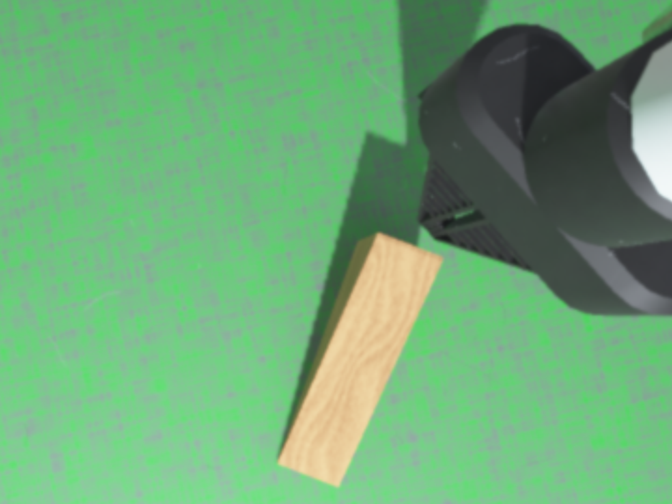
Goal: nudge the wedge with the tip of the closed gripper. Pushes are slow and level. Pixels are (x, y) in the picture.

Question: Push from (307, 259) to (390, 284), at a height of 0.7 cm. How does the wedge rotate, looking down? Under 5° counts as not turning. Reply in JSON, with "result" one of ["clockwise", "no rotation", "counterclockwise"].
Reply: {"result": "clockwise"}
